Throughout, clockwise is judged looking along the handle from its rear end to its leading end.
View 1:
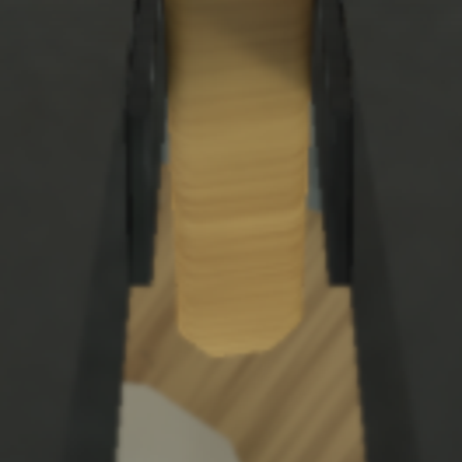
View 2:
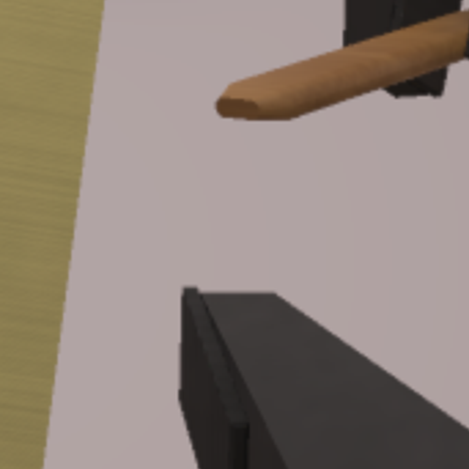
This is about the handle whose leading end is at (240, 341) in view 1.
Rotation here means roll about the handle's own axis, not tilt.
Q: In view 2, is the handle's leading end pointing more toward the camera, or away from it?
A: Toward
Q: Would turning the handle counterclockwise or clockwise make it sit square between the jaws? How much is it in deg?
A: 8.4 deg clockwise
